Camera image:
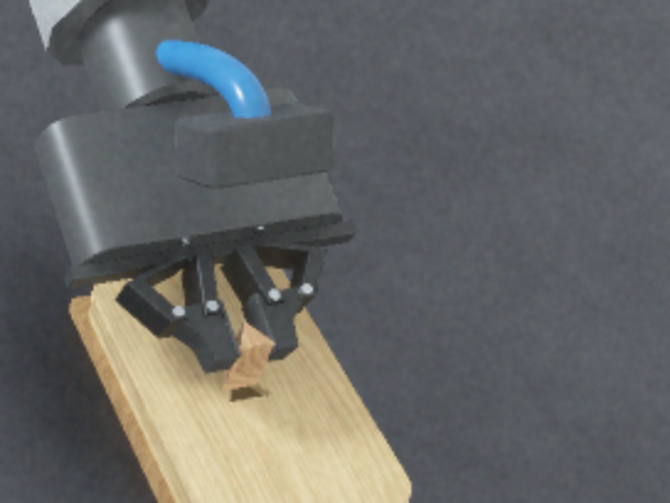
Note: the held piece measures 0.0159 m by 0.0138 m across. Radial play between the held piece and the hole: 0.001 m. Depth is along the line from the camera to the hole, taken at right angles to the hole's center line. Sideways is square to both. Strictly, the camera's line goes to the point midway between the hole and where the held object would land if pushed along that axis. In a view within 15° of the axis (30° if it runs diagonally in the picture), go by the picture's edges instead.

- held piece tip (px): [234, 379]
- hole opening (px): [244, 387]
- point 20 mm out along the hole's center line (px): [257, 357]
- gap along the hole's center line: 7 mm
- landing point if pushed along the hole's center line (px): [230, 389]
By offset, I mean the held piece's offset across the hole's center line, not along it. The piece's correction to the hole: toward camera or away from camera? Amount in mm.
Away from camera, 4 mm.
